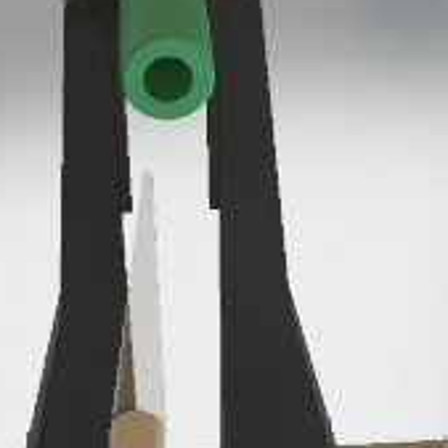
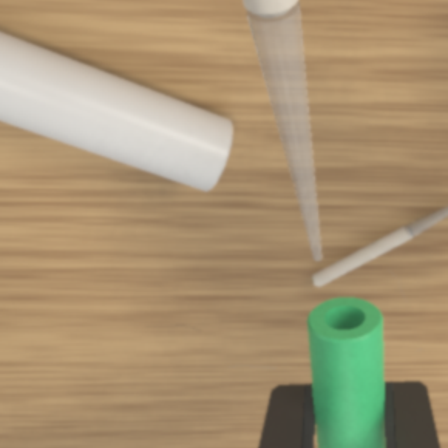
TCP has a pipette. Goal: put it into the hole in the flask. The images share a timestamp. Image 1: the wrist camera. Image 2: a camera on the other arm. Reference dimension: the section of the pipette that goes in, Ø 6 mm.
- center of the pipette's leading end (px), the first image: [148, 174]
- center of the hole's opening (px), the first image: [168, 79]
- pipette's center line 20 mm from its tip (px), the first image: [143, 294]
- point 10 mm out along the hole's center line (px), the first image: [171, 119]
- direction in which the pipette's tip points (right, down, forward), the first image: [0.01, -0.84, 0.55]
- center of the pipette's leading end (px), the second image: [317, 258]
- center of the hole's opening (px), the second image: [344, 317]
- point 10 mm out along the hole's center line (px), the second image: [342, 264]
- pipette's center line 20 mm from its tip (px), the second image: [297, 145]
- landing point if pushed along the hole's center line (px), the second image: [323, 337]
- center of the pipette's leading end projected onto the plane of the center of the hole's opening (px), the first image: [144, 115]

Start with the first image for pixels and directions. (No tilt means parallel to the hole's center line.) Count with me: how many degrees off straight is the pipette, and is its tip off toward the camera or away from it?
11 degrees, toward the camera.

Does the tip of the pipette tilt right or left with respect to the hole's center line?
right

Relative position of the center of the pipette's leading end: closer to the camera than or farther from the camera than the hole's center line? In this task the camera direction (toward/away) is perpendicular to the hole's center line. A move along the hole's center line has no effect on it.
farther

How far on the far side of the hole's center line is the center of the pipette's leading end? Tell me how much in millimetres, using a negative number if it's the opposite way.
4.8

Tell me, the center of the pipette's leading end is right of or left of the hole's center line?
left

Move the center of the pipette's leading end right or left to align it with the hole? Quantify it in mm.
3.3 mm right

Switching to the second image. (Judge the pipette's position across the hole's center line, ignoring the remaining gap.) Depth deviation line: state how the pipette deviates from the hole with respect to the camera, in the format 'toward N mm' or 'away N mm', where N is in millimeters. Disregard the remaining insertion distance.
toward 4.7 mm

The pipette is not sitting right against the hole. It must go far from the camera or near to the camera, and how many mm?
Far from the camera, by 4.7 mm.
